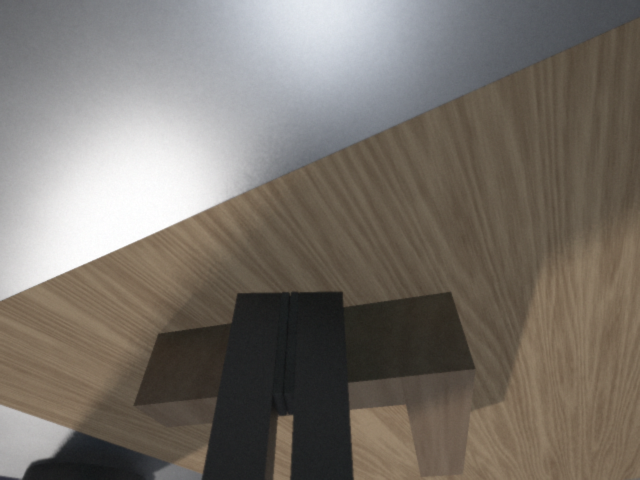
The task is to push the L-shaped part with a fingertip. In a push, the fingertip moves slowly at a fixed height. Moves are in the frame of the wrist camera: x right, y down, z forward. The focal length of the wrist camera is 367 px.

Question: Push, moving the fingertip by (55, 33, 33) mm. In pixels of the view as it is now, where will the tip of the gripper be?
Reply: (440, 373)

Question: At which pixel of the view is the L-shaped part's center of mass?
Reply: (372, 390)

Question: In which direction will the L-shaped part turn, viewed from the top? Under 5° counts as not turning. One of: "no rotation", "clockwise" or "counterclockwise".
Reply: clockwise

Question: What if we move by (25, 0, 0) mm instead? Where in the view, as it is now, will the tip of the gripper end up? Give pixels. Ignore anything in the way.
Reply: (376, 304)

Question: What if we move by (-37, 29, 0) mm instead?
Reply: (167, 400)

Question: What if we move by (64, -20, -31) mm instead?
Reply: (577, 234)

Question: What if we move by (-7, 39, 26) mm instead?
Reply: (278, 398)

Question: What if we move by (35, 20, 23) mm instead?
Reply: (392, 348)

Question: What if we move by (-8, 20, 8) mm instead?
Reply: (268, 363)
